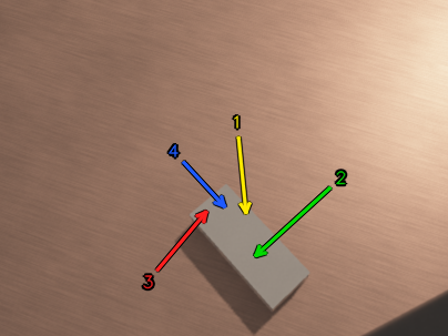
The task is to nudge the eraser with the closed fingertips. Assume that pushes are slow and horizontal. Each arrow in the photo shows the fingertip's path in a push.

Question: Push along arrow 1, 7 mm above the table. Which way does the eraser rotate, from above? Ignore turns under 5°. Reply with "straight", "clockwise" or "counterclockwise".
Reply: counterclockwise
